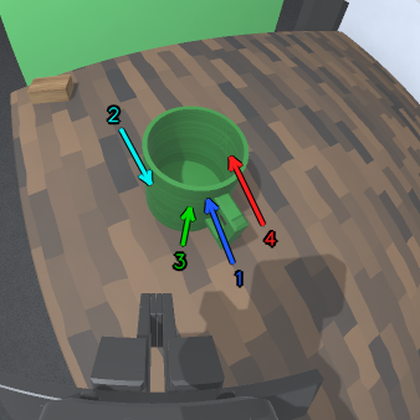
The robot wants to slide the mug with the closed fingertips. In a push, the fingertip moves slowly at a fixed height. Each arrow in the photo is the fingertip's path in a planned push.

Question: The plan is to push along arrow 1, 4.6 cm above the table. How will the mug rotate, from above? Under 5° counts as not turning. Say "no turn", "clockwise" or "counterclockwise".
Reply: no turn
